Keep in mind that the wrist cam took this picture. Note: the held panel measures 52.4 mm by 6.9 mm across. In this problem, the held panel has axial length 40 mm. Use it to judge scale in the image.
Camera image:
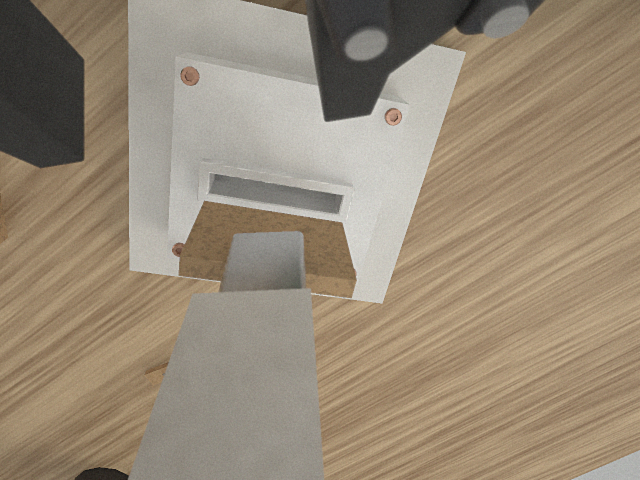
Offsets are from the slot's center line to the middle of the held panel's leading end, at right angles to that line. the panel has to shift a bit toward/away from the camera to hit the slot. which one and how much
toward, 4 mm
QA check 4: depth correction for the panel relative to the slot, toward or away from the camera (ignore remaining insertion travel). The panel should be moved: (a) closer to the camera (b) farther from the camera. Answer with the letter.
a
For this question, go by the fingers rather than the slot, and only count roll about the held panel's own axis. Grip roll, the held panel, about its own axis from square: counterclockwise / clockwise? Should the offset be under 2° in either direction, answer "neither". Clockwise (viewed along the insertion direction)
clockwise
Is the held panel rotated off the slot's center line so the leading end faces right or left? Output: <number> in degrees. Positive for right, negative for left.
0
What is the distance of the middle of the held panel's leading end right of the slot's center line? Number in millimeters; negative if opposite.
0
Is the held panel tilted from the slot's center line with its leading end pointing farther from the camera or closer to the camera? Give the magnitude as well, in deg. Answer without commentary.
0°
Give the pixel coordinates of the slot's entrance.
(276, 194)
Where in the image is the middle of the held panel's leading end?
(273, 219)
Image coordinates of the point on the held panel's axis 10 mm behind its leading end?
(272, 231)
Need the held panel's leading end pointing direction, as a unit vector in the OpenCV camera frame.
[-0.06, -0.48, 0.88]
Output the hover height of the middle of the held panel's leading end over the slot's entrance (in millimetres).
16
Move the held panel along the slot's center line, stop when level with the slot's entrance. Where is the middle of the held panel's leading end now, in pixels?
(275, 203)
